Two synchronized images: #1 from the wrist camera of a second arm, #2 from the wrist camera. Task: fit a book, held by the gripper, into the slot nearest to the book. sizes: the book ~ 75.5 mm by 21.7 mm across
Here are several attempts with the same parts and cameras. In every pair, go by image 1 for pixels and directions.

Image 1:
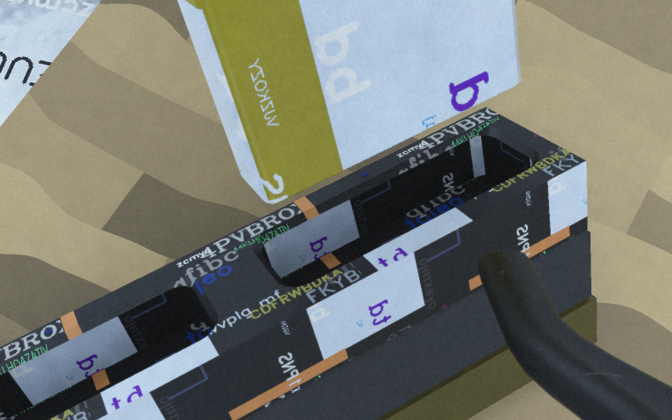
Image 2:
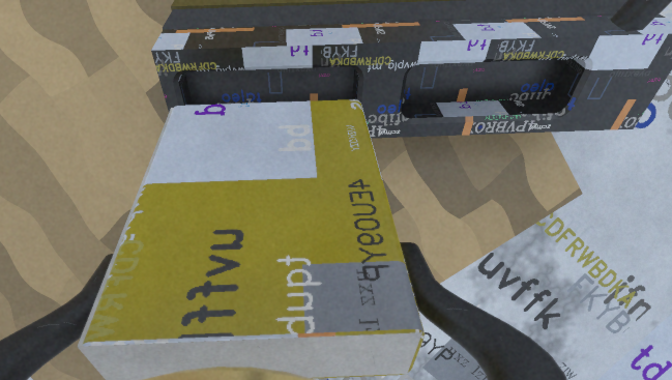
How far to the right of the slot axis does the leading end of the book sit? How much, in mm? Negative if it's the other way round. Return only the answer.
0.0
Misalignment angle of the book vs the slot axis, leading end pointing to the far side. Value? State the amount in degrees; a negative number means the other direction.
0.0
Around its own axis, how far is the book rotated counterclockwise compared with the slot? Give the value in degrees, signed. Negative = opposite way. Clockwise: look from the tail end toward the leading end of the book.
0.0
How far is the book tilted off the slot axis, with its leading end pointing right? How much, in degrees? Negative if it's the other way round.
0.0
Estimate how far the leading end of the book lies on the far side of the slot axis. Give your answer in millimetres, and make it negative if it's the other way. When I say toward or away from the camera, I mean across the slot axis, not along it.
0.0
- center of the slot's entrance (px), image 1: [395, 200]
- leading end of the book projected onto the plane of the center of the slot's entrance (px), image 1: [395, 200]

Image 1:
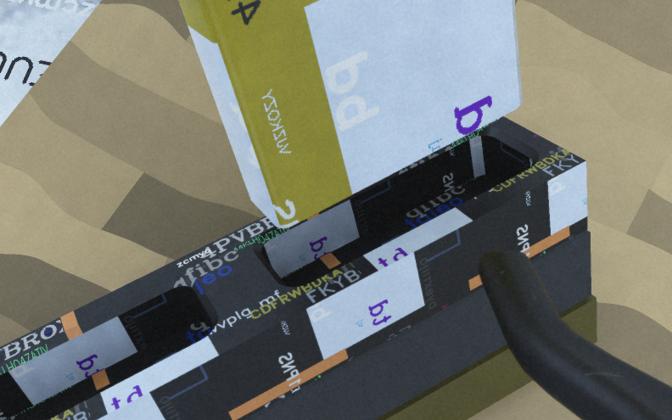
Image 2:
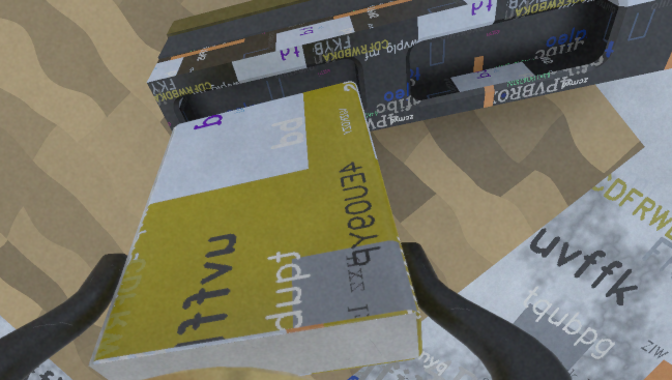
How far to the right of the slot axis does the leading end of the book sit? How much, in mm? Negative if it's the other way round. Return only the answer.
0.3
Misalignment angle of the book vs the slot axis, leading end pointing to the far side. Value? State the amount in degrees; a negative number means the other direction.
0.0
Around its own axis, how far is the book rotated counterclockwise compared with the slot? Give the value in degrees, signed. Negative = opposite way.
1.5
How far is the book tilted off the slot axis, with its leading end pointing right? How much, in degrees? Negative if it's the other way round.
0.0
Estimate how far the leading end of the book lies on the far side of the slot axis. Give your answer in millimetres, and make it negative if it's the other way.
-0.4
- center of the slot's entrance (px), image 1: [395, 200]
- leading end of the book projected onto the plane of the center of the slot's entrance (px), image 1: [396, 200]

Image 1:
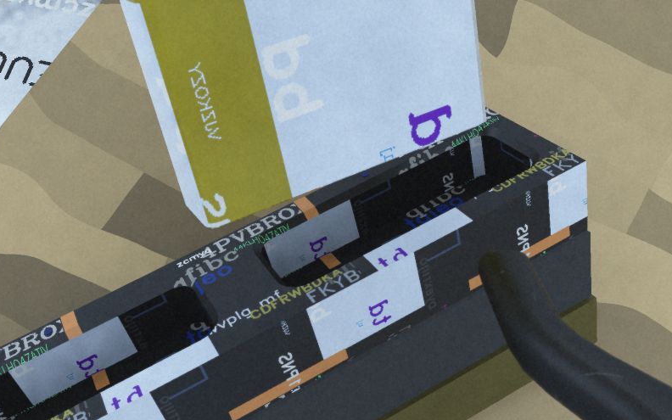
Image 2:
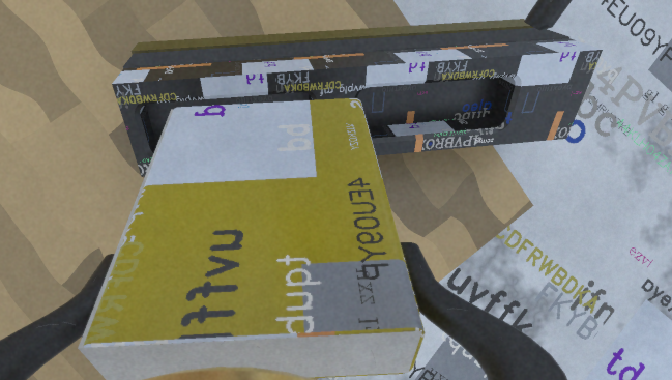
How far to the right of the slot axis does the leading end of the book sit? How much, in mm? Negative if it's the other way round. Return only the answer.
-12.6
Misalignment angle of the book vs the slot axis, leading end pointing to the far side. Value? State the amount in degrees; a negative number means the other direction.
-9.5
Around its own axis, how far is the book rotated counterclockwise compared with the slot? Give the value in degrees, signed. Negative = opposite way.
1.0
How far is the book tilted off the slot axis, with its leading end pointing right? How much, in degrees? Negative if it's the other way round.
-2.4
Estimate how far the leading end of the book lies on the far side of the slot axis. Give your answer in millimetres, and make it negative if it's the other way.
-14.7
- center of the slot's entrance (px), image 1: [395, 200]
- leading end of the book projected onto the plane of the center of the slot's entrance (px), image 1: [358, 241]
